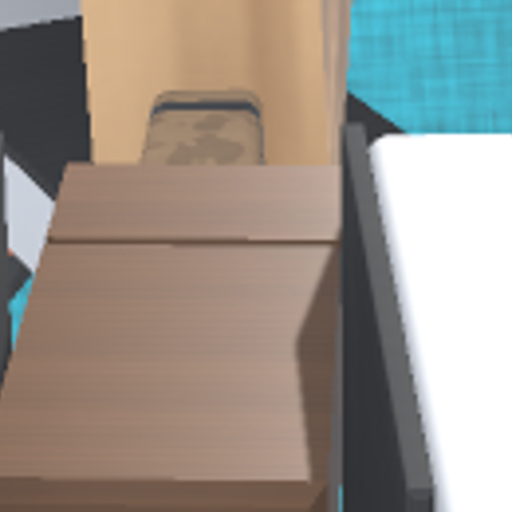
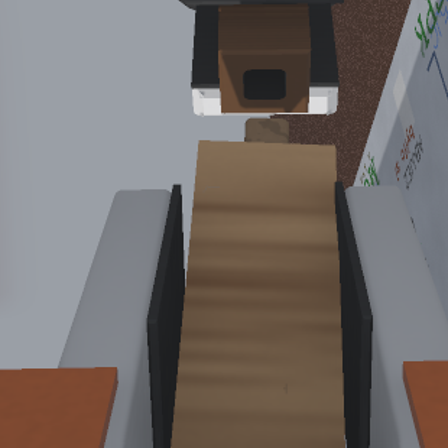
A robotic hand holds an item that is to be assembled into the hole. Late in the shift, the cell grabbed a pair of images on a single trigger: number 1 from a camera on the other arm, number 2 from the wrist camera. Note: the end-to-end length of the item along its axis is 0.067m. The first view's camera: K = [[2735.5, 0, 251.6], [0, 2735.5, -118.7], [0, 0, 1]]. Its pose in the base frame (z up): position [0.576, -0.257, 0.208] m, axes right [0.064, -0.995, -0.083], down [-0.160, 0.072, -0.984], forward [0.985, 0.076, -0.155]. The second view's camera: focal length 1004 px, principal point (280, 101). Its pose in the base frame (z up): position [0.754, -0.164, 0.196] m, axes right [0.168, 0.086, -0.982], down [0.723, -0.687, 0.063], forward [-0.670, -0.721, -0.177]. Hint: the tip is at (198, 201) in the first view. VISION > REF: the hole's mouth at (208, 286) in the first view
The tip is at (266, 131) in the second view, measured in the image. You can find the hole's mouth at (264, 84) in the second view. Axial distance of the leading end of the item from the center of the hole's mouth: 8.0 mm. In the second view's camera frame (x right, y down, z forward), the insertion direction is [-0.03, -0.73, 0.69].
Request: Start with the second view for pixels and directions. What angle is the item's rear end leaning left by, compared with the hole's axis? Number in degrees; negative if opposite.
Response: 2.2
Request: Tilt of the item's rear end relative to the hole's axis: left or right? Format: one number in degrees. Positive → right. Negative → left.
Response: -2.2
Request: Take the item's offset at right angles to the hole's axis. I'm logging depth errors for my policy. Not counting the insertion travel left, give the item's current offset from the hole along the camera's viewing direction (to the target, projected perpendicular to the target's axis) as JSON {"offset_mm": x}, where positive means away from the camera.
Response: {"offset_mm": -0.9}
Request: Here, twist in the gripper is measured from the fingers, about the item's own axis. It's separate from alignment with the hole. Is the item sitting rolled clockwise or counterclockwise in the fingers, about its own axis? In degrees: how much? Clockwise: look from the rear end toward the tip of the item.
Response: 2.2 deg clockwise
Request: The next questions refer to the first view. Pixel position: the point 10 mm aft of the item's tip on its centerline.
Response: (215, 100)
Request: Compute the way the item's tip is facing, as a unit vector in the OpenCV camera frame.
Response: [-0.06, 0.34, -0.94]
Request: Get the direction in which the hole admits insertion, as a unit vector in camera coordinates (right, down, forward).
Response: [-0.05, 0.30, -0.95]
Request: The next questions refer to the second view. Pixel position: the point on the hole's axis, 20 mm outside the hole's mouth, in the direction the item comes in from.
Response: (267, 227)
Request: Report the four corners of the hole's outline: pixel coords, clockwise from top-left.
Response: (242, 69), (286, 69), (286, 99), (243, 100)
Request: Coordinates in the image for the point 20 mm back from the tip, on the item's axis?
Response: (261, 291)
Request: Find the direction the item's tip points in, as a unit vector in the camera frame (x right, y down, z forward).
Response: [0.01, -0.73, 0.68]
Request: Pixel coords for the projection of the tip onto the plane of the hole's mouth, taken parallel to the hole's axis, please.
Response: (265, 79)
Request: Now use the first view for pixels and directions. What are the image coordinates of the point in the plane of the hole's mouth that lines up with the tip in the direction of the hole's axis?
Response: (183, 288)
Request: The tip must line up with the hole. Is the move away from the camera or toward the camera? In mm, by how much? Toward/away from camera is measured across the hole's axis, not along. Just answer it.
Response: 0.2 mm toward
